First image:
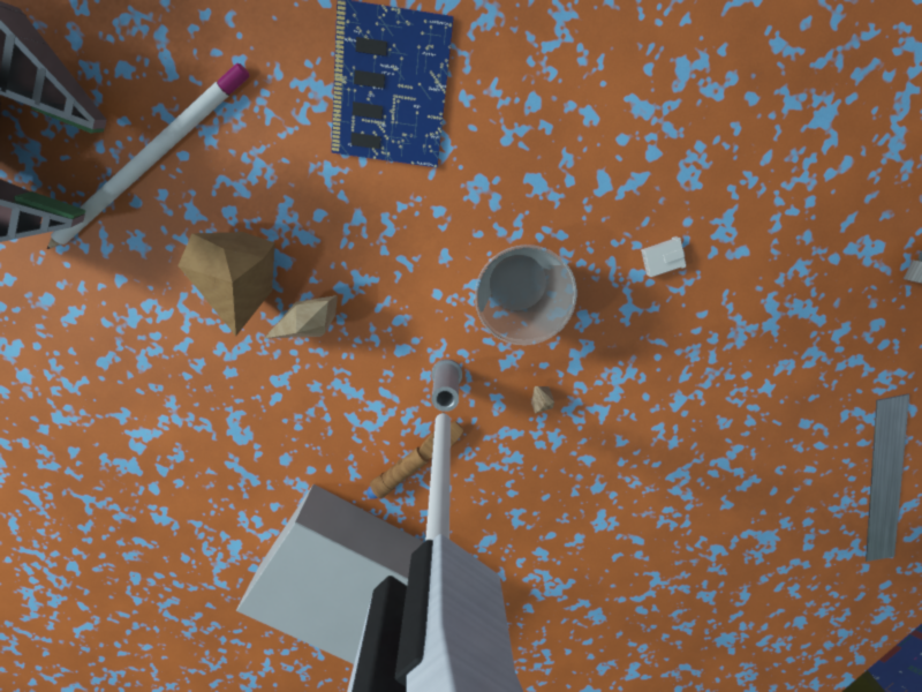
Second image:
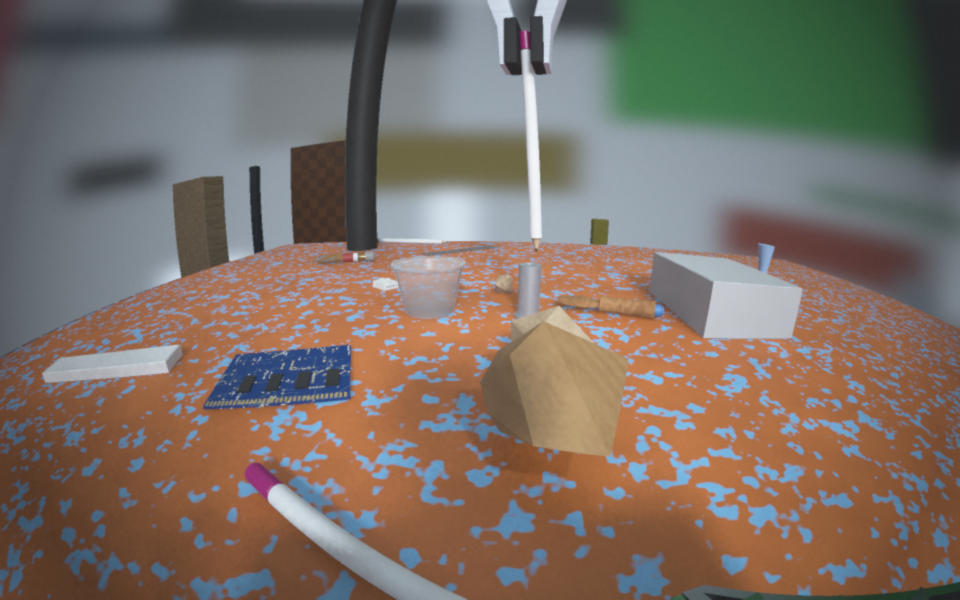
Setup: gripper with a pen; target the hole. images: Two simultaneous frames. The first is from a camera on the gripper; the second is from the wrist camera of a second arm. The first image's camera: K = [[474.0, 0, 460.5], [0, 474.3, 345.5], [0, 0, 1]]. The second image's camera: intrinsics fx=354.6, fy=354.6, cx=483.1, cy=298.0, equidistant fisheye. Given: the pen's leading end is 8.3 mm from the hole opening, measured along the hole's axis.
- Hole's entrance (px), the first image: (445,399)
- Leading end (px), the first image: (443,412)
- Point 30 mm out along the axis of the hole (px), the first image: (443,426)
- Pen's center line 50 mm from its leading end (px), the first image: (441,461)
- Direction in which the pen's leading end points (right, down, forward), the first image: [-0.02, -0.27, 0.96]
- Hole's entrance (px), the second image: (530,264)
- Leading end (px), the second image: (536,251)
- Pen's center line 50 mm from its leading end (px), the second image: (533,174)
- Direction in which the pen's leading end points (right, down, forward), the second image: [0.05, 0.95, 0.29]
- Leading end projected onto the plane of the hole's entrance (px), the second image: (535,264)
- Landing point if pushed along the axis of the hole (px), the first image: (444,405)

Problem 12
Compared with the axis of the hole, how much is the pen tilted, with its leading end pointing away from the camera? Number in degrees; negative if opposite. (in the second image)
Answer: 1

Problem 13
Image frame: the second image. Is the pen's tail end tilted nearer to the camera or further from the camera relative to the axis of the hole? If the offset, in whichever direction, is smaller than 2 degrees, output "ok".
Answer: ok

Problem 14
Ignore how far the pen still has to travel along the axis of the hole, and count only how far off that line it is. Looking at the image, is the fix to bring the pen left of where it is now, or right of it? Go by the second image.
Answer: The fix is to bring it left.

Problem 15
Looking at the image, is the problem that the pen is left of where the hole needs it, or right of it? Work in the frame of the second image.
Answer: It's right of it.

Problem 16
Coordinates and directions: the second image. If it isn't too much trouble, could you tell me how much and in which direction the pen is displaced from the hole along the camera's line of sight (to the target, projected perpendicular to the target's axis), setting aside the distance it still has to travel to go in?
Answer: 2 mm away from the camera

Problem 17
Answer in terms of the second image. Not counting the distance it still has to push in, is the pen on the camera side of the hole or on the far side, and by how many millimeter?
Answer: On the far side, 2 mm.

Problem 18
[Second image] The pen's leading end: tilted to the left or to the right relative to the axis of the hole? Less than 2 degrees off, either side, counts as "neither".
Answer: Right

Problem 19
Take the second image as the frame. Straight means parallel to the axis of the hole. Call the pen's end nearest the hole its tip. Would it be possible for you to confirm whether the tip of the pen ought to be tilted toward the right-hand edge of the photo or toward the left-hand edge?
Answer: It ought to be tilted toward the left-hand edge.
